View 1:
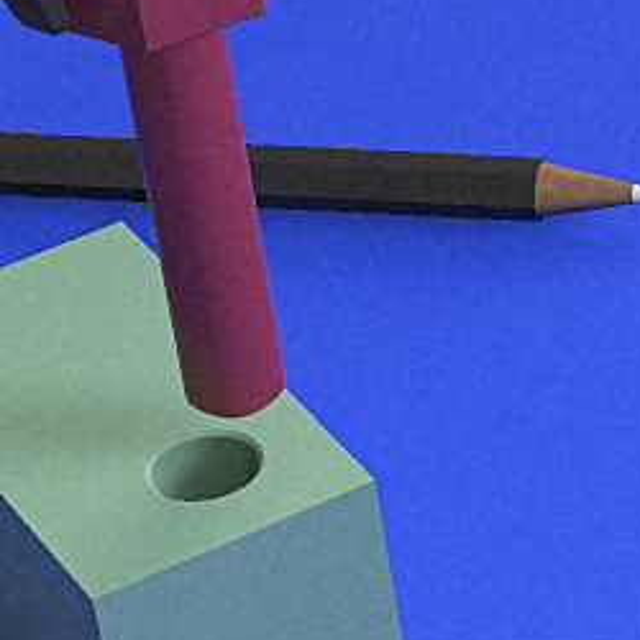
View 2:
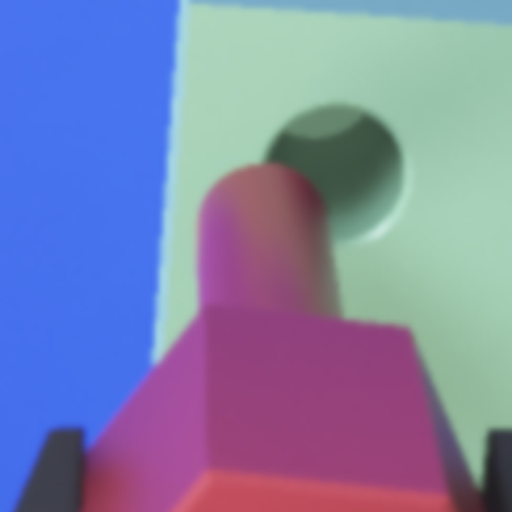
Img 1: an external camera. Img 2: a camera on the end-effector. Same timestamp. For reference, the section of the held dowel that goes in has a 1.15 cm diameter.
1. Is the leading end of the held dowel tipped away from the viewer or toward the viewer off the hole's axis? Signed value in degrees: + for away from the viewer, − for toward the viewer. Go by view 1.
0
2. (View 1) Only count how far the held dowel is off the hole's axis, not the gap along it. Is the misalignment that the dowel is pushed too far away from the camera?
Yes
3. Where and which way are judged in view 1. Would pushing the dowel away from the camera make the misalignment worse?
Yes
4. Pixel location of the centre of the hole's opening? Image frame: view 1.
(204, 464)
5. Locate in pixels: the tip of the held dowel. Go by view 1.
(237, 396)
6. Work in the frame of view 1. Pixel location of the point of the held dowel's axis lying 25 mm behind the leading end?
(204, 214)
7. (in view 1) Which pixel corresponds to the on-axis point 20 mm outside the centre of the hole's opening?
(176, 322)
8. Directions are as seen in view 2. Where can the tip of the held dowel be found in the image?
(261, 221)
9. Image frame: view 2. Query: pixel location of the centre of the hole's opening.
(335, 177)
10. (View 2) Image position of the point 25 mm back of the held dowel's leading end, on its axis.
(270, 321)
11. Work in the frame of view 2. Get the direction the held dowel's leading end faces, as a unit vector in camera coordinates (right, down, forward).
[0.04, -0.38, 0.92]
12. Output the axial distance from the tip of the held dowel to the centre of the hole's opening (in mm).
5.1
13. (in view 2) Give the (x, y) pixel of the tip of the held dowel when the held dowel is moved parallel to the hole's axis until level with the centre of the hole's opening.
(259, 203)
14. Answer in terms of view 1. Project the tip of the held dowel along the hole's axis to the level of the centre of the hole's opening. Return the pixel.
(244, 431)
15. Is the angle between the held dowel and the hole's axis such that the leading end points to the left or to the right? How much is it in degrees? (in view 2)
0 degrees
